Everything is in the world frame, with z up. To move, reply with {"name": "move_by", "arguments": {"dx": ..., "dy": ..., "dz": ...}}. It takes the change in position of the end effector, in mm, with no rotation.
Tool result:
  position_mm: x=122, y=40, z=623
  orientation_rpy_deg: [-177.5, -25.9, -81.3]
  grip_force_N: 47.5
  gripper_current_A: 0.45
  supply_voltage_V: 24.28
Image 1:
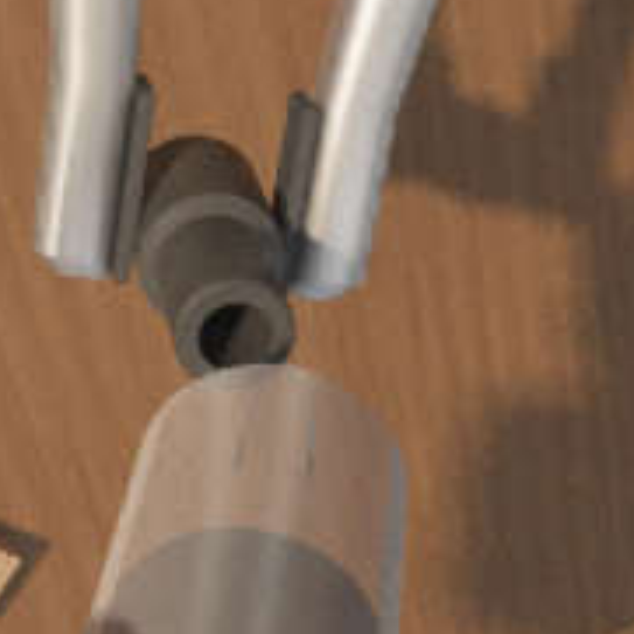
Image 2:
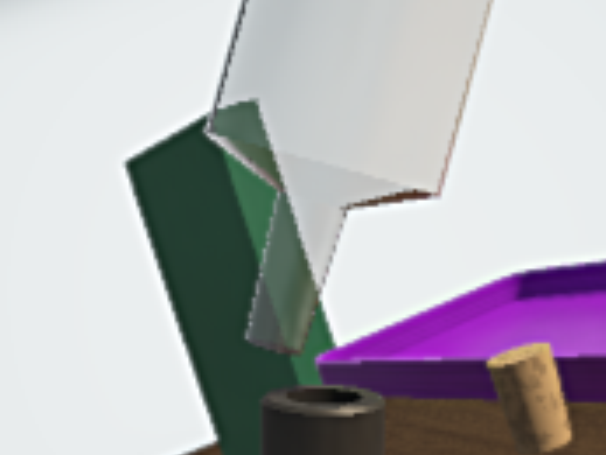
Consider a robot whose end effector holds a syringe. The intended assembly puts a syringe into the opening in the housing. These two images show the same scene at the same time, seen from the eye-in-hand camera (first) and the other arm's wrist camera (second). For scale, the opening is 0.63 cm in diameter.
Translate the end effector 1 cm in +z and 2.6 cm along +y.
{"name": "move_by", "arguments": {"dx": 0, "dy": 26, "dz": 10}}
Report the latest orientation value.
[-177.5, -25.9, -81.3]
